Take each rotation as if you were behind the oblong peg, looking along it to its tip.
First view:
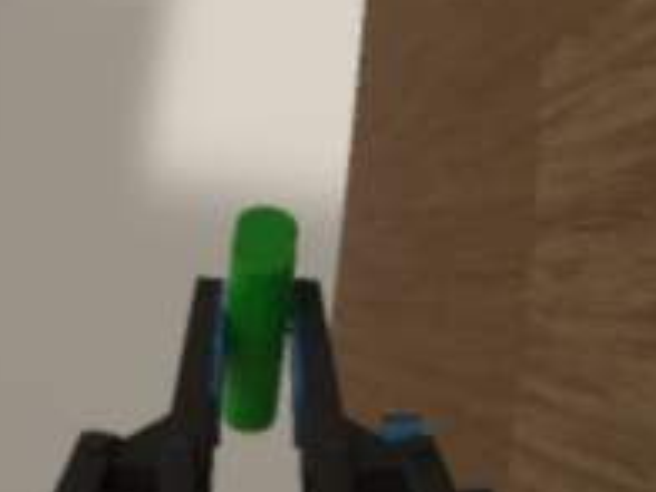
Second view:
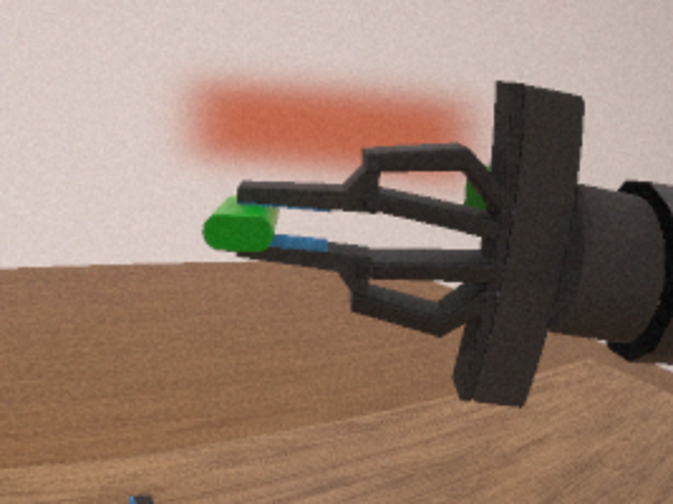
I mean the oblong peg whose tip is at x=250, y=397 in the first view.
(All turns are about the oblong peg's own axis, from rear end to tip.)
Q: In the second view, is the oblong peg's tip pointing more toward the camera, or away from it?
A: toward
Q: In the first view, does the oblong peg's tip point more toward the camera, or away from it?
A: away
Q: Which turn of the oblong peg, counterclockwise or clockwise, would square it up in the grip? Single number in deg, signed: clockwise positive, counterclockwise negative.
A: -3
